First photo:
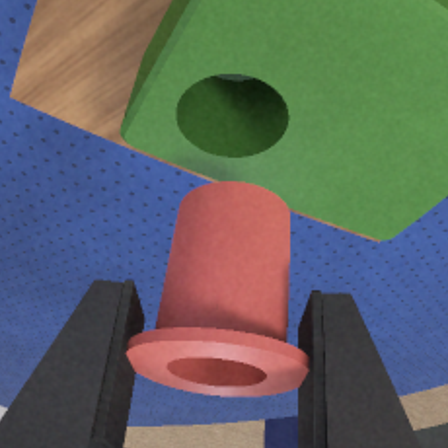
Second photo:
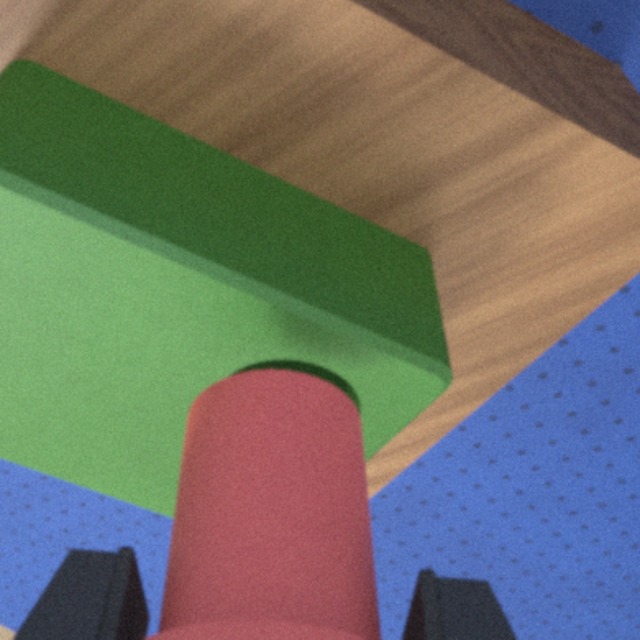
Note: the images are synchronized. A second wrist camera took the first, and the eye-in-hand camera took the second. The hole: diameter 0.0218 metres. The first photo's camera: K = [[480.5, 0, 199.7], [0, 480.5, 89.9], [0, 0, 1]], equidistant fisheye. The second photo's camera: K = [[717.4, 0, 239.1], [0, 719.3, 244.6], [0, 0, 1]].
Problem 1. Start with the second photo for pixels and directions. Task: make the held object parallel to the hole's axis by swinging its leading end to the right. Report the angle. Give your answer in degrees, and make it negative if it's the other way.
+2.1

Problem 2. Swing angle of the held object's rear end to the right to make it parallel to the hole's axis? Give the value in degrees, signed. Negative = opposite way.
-2.1

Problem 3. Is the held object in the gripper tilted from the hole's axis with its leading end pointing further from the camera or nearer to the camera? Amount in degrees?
0.0 deg

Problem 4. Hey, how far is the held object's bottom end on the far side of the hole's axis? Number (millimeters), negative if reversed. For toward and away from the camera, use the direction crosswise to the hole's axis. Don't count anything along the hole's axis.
-13.2

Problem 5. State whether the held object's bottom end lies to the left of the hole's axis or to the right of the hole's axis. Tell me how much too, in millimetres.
1.7 mm left

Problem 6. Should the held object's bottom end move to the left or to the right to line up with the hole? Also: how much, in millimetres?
1.7 mm right
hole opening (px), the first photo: [232, 119]
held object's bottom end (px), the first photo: [234, 217]
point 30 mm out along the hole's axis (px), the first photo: [222, 254]
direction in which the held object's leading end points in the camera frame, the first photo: [0.13, -0.63, 0.77]
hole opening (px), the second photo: [287, 409]
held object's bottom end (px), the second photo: [273, 428]
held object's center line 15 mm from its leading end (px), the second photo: [271, 543]
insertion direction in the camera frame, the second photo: [0.09, -0.63, 0.77]
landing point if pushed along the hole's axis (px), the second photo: [279, 347]
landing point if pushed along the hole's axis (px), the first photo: [237, 165]

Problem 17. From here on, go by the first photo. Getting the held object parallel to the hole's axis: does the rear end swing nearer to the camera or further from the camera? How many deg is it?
0.0 deg

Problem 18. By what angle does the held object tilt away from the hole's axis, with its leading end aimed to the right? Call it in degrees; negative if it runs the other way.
+2.1

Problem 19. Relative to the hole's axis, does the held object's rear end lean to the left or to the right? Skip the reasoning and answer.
left

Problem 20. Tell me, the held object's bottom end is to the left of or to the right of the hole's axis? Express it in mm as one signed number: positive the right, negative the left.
+1.5
